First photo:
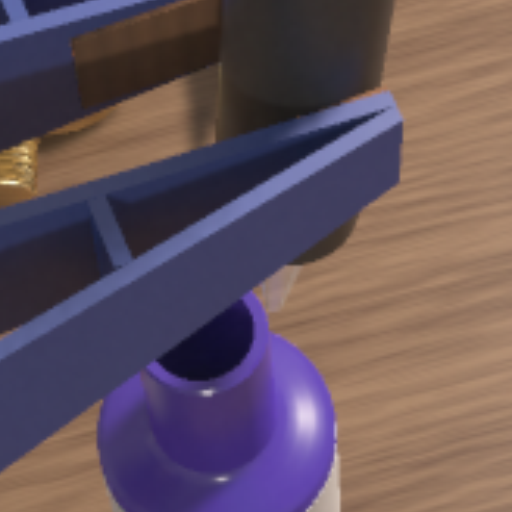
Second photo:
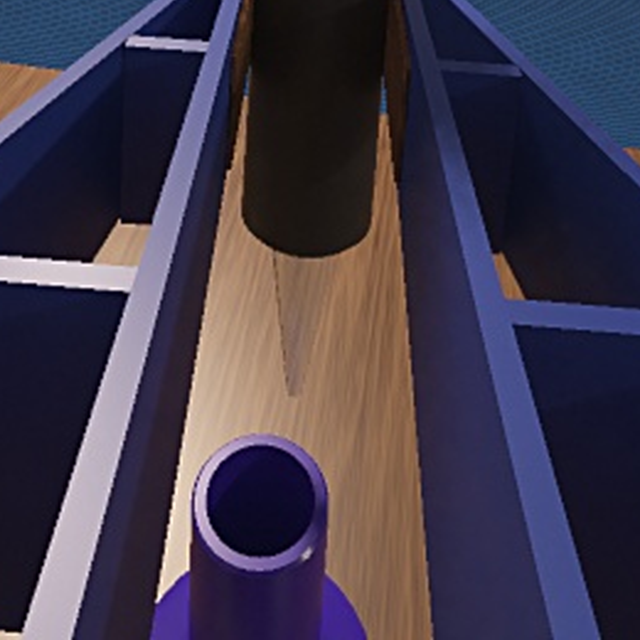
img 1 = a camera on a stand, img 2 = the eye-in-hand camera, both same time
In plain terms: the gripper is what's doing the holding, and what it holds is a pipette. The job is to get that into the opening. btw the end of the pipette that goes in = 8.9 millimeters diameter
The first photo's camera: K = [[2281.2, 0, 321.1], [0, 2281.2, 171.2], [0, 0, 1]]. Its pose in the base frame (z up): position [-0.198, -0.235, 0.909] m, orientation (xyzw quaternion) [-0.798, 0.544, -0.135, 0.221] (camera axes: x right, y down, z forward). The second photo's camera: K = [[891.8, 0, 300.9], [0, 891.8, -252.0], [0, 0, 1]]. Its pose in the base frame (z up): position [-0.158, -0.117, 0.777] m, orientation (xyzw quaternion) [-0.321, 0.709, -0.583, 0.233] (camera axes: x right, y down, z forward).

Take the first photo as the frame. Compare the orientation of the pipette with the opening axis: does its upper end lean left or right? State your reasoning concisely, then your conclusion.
Bottom at x=274, y=305
50 mm back along its center line: x=302, y=58
If it were straight, that would be at x=251, y=67
The difference has a component of 51.5 px right
At about 10.58 px/mm, that's 51.5 / 10.58 = 4.9 mm
Its upper end leans asin(4.9 / 50) = 6° that way, so its bottom points left
Answer: Right
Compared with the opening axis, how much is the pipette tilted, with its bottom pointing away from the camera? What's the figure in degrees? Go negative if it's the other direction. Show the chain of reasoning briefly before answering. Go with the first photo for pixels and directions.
If it were straight, the pipette would be seen about 27° from end-on
It's seen about 28° from end-on
Its upper end leans 28 - 27 = 1° away from the camera, so its bottom points toward the camera
Answer: -1
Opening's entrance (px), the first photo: x=200, y=331
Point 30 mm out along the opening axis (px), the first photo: x=180, y=205
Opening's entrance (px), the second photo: x=260, y=497
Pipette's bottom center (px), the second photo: x=294, y=390
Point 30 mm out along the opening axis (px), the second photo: x=269, y=274
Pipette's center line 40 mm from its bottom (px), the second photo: x=315, y=79
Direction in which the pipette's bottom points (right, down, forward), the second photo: [-0.06, 0.99, 0.12]
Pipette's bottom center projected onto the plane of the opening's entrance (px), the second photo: x=291, y=431
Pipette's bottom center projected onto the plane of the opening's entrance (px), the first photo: x=276, y=329
